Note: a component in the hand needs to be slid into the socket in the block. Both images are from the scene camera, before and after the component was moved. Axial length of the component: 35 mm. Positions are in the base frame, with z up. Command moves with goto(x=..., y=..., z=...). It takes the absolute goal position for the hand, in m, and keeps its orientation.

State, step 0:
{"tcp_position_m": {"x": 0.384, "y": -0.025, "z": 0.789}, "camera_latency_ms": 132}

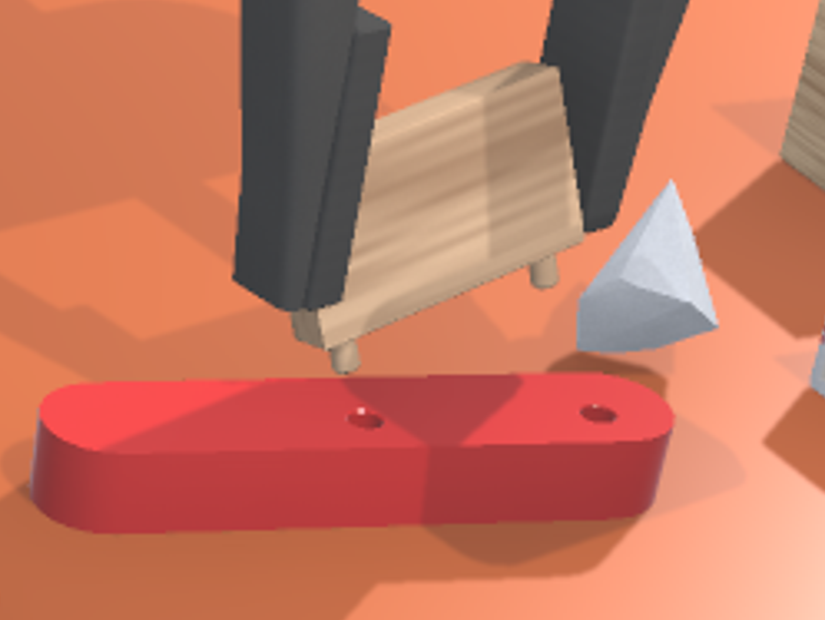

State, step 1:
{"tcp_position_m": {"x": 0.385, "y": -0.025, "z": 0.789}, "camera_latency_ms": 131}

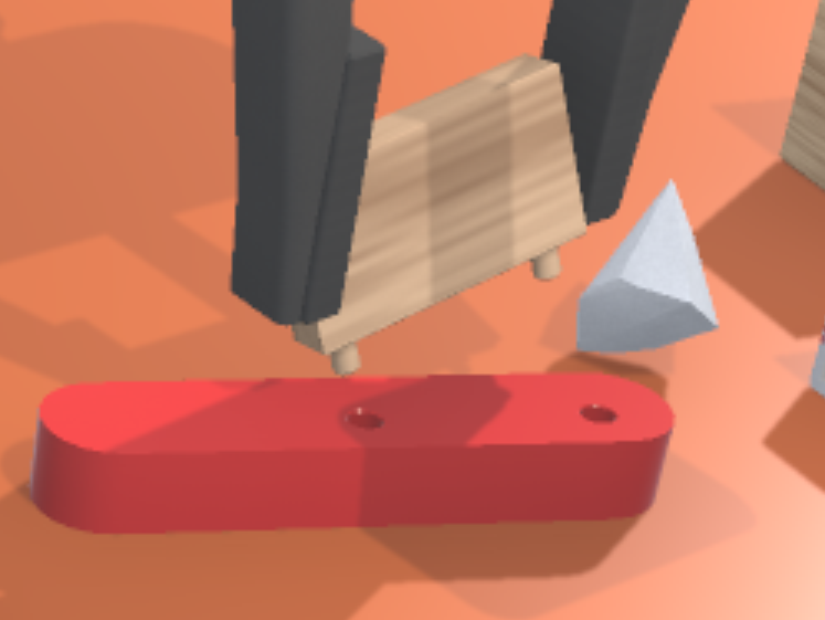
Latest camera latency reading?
131 ms
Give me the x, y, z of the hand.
{"x": 0.385, "y": -0.025, "z": 0.789}
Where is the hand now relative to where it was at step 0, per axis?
{"x": 0.001, "y": 0.000, "z": 0.000}
